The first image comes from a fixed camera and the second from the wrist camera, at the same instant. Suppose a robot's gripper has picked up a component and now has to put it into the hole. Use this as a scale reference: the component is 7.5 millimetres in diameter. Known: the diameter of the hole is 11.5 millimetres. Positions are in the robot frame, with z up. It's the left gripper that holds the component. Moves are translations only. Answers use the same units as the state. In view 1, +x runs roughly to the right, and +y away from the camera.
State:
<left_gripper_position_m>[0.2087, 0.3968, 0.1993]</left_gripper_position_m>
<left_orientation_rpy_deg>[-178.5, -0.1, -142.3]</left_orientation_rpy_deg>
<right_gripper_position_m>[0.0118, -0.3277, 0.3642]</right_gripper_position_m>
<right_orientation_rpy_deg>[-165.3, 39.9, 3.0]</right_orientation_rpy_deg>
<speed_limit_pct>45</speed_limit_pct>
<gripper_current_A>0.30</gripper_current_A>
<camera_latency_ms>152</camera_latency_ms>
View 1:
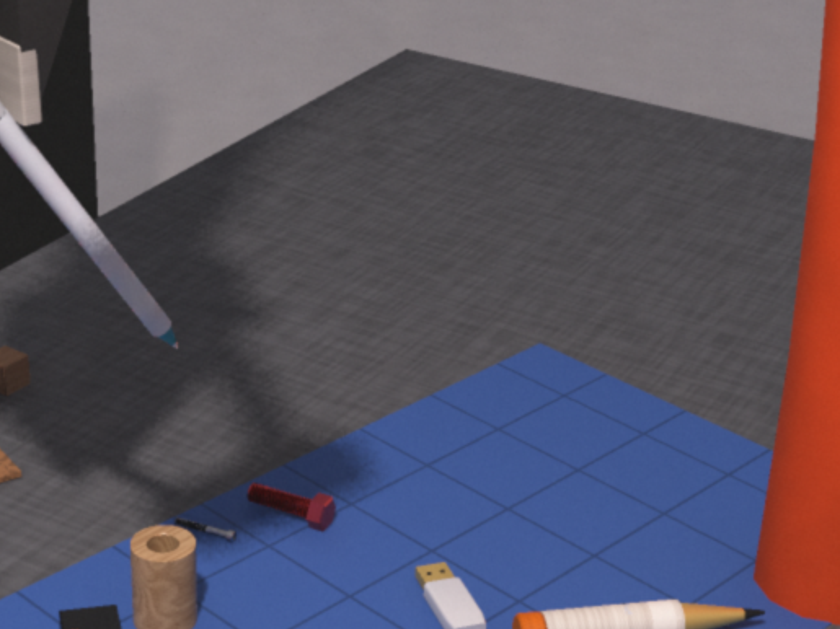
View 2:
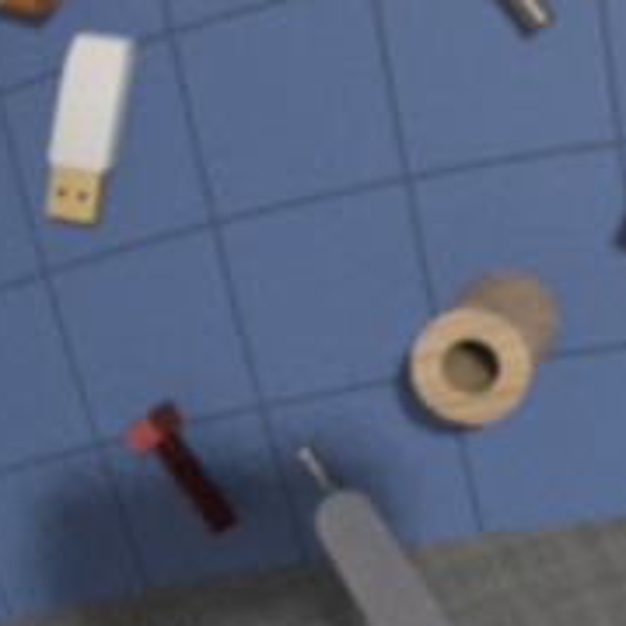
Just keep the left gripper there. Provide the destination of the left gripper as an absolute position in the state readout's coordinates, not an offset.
[0.2087, 0.3968, 0.1993]
